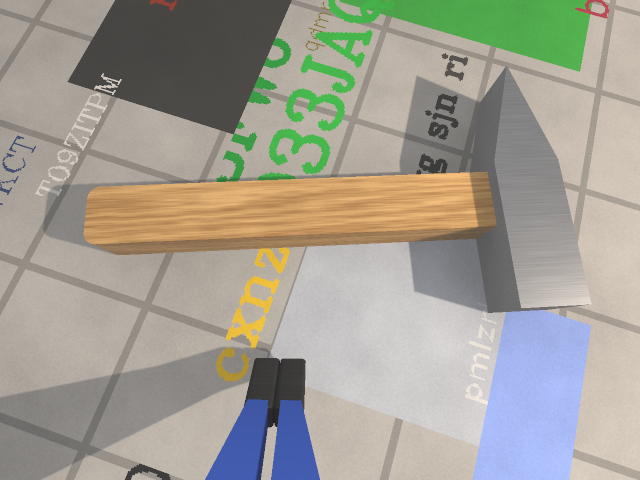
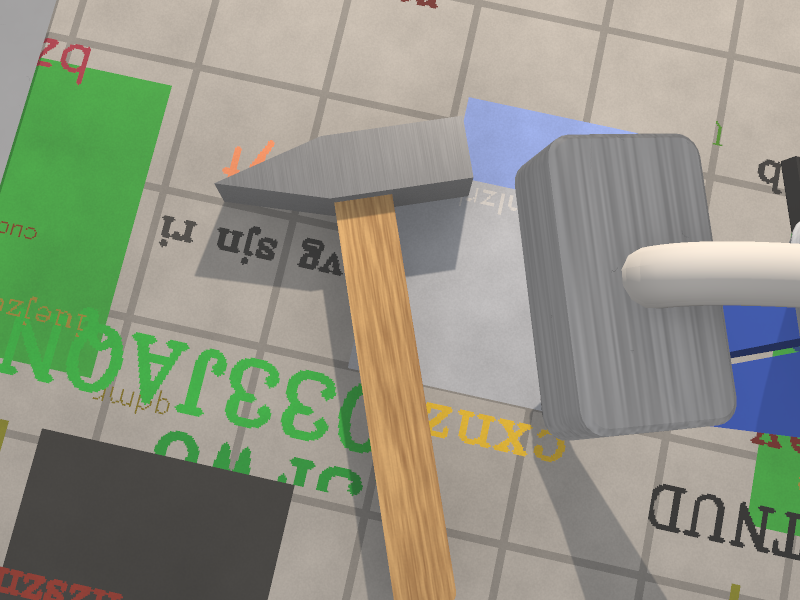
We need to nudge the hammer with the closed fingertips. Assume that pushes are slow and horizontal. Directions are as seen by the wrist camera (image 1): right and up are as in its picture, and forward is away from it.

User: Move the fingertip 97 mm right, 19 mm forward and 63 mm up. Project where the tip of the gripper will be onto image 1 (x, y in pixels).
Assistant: (518, 200)

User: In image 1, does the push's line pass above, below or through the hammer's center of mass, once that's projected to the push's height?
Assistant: Through it

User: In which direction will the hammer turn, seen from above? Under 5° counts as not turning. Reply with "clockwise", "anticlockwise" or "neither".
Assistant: neither
